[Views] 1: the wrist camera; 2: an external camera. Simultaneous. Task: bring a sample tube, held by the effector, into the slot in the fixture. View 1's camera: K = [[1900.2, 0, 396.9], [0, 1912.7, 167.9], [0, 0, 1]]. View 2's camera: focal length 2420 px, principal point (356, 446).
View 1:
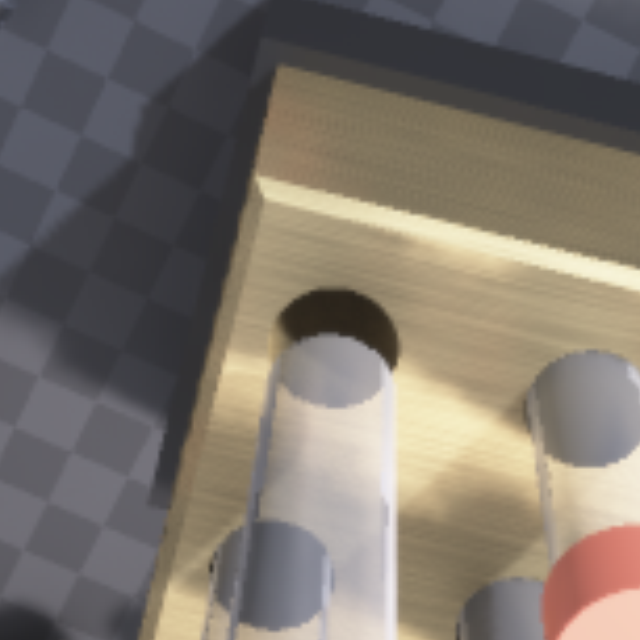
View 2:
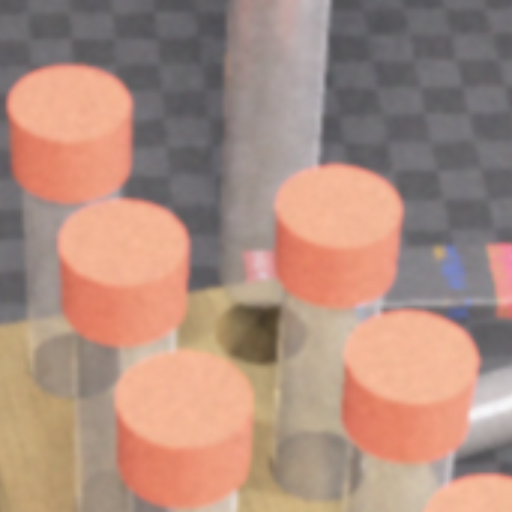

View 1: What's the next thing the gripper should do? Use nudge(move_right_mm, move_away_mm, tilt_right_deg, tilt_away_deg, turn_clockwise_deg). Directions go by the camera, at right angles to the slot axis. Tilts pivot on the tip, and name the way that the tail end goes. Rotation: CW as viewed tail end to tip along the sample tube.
nudge(0.0, 0.1, 0, 0, 0)

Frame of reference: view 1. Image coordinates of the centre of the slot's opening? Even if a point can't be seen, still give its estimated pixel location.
(333, 348)

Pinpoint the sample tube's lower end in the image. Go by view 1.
(330, 391)

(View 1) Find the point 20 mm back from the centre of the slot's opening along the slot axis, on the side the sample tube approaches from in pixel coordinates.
(327, 431)

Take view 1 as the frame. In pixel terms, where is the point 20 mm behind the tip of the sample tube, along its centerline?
(323, 483)

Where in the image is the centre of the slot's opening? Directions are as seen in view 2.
(260, 332)

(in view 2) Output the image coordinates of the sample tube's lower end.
(264, 279)

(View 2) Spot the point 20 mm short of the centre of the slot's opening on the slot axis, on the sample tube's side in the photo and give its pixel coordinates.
(265, 235)

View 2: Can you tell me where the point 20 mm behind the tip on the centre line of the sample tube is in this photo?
(269, 179)

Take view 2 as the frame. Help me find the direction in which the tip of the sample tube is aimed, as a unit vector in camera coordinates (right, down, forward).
[-0.07, 0.69, 0.72]

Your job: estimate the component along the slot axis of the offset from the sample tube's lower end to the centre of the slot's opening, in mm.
11.0

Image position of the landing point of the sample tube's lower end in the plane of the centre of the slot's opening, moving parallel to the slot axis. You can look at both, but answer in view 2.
(261, 331)

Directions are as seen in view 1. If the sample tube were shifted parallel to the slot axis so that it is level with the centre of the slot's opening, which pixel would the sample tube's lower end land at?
(333, 347)
